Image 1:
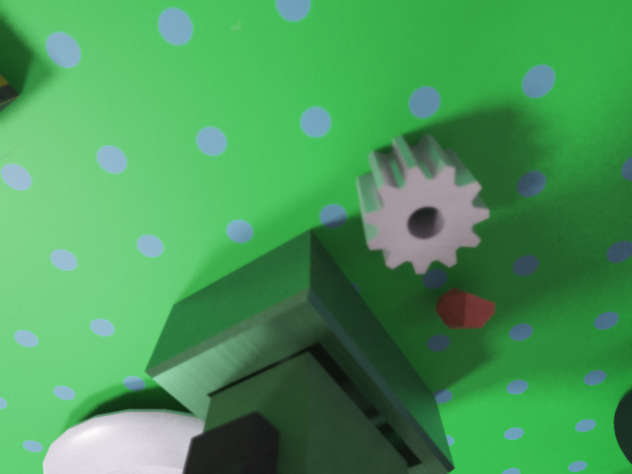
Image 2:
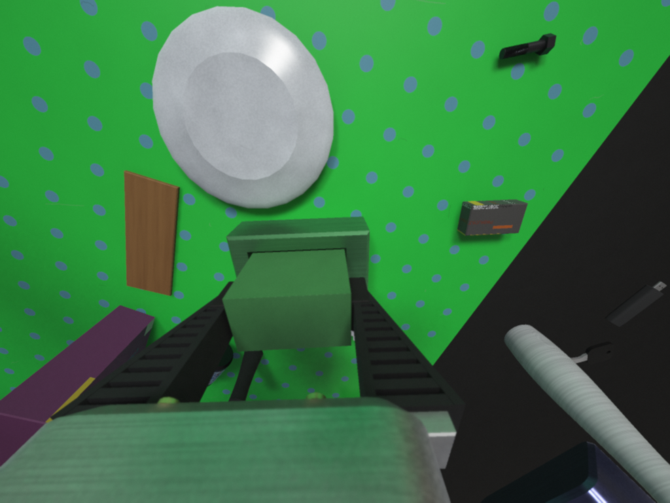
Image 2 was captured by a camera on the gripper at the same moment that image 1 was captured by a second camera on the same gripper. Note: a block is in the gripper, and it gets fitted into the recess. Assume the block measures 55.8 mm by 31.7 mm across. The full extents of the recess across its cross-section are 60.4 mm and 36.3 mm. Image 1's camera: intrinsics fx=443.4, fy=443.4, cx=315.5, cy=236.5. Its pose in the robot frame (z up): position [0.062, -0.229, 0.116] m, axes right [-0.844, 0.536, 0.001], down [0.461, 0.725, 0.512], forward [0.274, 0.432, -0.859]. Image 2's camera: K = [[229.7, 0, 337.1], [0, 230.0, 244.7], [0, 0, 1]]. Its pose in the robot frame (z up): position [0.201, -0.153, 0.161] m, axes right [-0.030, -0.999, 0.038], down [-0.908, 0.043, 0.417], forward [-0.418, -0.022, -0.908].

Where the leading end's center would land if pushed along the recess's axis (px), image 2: (301, 273)
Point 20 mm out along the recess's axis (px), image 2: (295, 294)
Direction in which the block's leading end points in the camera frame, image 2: [-0.04, -0.42, 0.91]
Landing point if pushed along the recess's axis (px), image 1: (314, 430)

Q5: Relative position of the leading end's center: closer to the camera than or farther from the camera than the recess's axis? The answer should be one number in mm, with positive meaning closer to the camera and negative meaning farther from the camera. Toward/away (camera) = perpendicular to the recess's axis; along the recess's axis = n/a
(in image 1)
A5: 0

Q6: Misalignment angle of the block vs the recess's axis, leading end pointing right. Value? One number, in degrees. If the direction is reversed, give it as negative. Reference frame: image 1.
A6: 0
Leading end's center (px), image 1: (314, 431)
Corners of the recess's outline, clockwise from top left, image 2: (247, 252), (346, 247), (347, 296), (257, 300)
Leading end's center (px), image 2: (301, 273)
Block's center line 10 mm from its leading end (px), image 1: (314, 464)
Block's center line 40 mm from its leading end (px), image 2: (292, 317)
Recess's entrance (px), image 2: (299, 275)

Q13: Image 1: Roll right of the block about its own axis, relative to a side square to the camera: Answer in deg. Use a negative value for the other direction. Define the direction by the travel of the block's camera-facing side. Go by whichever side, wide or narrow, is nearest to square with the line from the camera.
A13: -33
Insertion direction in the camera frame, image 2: [-0.04, -0.42, 0.91]
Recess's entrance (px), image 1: (321, 431)
